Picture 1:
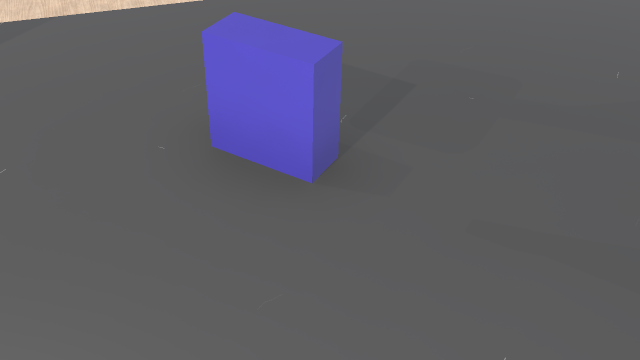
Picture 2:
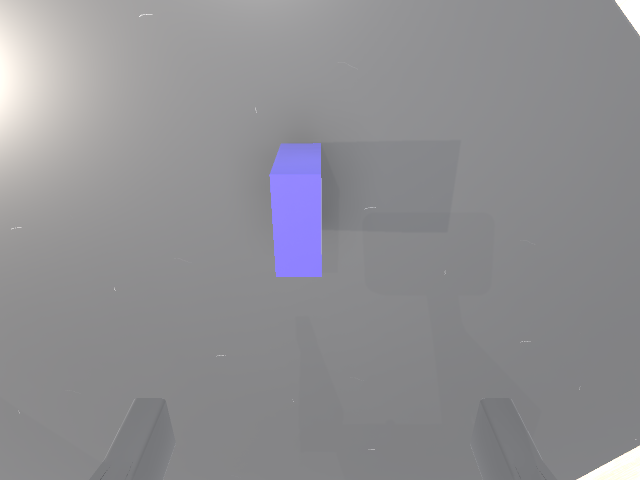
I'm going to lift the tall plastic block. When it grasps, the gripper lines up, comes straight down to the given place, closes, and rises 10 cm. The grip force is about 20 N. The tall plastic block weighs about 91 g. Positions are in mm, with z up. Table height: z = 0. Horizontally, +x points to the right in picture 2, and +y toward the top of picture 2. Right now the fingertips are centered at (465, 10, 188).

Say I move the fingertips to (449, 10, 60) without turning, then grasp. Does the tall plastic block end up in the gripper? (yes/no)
yes

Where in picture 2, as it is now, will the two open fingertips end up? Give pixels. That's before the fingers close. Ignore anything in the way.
(218, 224) and (368, 223)

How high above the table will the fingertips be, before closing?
60 mm

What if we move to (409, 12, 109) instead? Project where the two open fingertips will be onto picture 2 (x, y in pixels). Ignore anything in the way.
(100, 265) and (287, 265)

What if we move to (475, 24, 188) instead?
(199, 383) and (520, 383)

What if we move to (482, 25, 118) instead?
(262, 249) and (465, 249)

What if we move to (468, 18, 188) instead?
(176, 399) and (489, 400)
